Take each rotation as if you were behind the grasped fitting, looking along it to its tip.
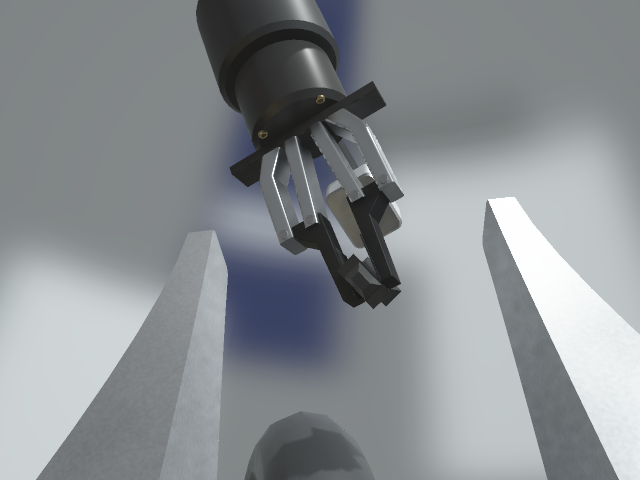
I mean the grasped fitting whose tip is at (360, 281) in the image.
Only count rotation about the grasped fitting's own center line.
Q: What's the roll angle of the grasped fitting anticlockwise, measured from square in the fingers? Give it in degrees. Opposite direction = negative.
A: -18
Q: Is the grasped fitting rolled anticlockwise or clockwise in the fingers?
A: clockwise
